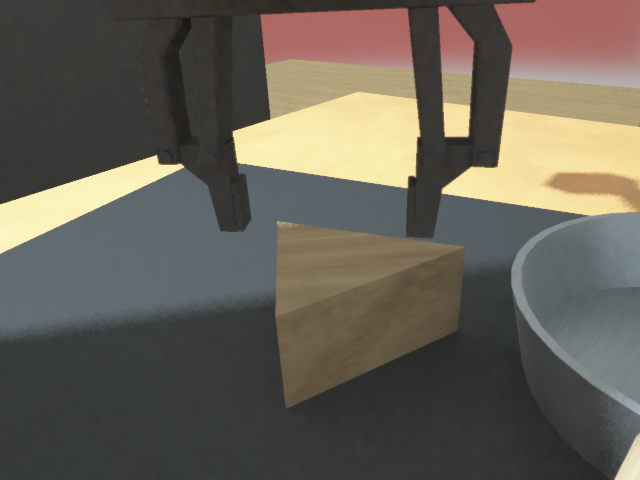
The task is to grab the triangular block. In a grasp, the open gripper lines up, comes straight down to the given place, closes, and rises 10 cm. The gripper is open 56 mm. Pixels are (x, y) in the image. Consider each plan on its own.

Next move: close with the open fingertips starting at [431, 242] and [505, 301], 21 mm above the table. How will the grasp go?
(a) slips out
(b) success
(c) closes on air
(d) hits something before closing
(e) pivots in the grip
d

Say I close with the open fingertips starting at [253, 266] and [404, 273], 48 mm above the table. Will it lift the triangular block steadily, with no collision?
No
